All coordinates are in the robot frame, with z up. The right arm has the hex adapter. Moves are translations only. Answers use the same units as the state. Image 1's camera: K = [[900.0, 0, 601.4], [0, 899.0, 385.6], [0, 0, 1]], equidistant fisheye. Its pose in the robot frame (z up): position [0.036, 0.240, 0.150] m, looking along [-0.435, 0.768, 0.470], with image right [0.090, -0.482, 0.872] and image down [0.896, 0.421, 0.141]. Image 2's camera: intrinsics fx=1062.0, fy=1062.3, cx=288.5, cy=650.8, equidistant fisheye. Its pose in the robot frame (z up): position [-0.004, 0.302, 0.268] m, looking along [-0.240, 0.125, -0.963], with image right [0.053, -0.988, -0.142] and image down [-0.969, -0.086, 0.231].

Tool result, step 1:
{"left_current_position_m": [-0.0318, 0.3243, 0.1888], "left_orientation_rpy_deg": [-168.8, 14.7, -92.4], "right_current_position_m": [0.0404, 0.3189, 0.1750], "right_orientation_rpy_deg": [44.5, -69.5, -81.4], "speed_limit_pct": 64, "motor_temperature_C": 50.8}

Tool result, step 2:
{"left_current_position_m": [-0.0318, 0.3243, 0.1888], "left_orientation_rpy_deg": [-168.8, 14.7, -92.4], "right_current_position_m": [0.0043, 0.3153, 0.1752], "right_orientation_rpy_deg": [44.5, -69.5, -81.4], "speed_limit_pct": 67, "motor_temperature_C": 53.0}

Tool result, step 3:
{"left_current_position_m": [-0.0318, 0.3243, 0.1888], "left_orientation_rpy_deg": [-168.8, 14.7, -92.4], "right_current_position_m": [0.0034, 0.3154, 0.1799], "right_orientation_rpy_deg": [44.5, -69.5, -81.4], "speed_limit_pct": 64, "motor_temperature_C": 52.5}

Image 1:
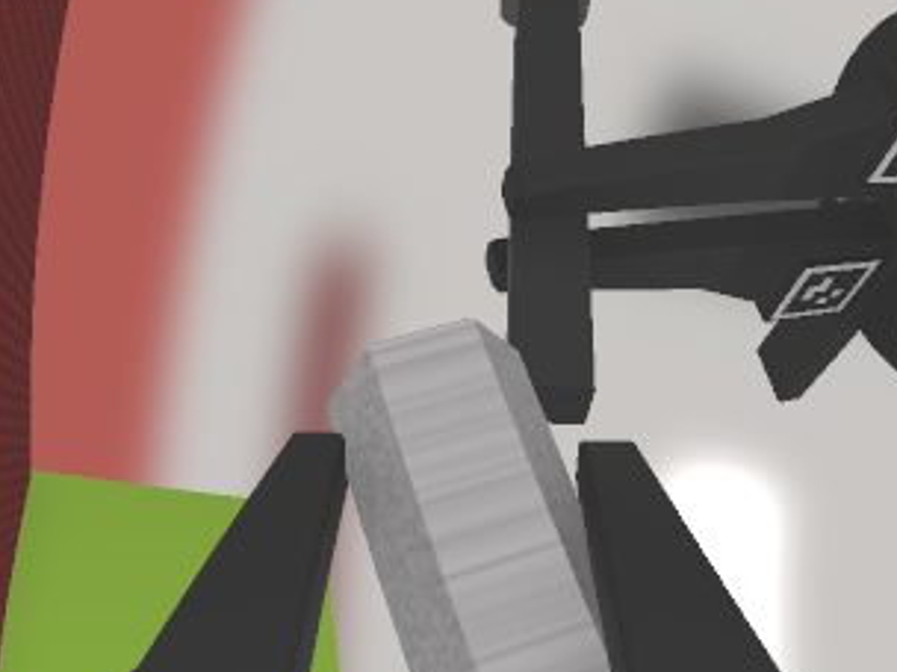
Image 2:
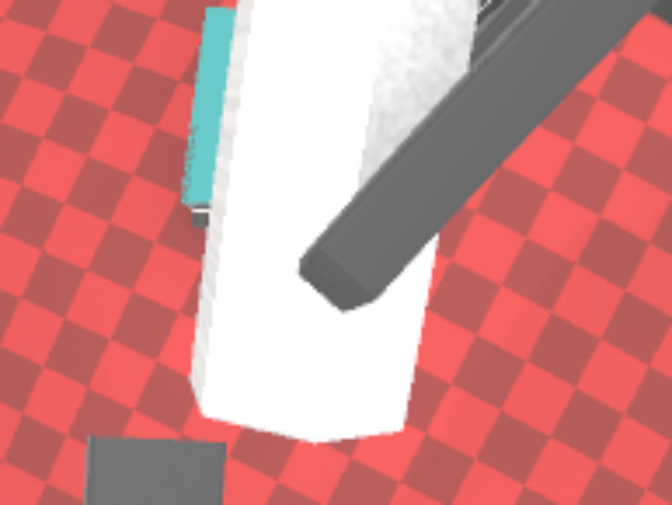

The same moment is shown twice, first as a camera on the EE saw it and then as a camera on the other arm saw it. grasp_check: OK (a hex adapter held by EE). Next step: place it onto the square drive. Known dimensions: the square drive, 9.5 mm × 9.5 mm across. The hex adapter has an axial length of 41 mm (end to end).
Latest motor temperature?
52.5 C
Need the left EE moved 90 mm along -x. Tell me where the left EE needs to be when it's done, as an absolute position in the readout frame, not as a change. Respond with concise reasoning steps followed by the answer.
Now at [-0.0318, 0.3243, 0.1888]
Move by [-0.0900, 0.0000, 0.0000]
x: -0.0318 - 0.0900 = -0.1218
y: 0.3243 + 0.0000 = 0.3243
z: 0.1888 + 0.0000 = 0.1888
Answer: [-0.1218, 0.3243, 0.1888]
